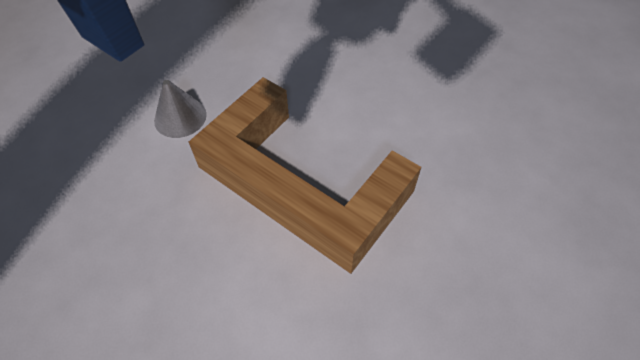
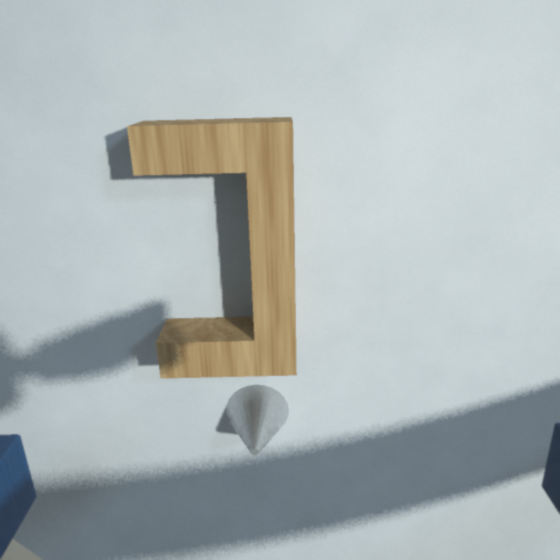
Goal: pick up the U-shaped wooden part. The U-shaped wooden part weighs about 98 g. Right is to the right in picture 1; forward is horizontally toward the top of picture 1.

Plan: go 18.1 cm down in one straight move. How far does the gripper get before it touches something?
All the way
